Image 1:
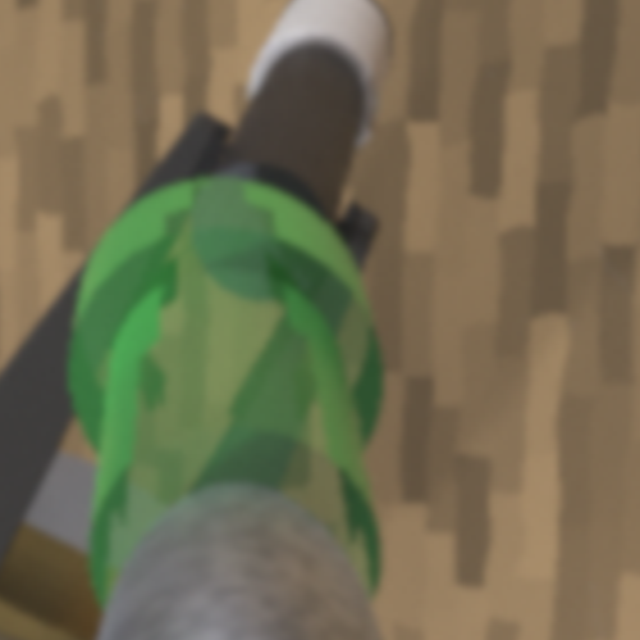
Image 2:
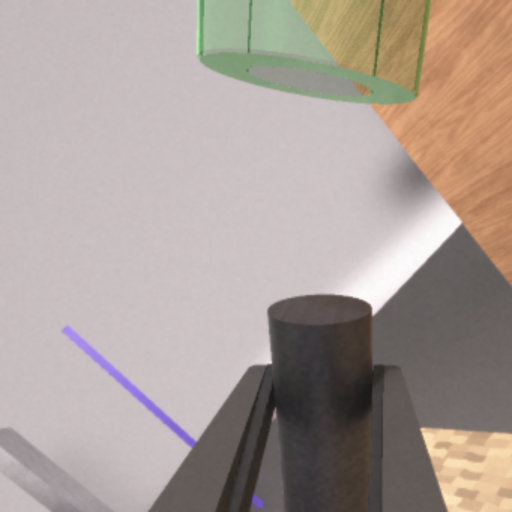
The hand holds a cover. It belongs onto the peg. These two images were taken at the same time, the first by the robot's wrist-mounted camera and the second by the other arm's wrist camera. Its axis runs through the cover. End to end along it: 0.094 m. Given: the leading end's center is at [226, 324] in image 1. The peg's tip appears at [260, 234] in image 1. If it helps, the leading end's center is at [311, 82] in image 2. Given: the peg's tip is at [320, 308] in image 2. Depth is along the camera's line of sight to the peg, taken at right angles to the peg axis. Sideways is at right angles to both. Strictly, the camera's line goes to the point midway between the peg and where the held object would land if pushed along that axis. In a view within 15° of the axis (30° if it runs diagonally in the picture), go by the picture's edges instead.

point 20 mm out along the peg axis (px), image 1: [235, 296]
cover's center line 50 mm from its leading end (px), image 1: [239, 596]
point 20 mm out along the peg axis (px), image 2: [313, 149]
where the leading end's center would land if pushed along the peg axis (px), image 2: [321, 308]
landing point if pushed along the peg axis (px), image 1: [261, 234]
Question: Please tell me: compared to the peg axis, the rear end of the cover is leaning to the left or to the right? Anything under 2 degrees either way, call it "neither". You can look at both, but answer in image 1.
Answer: right
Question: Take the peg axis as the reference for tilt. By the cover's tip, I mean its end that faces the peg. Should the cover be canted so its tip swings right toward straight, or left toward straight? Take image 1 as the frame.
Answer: Right
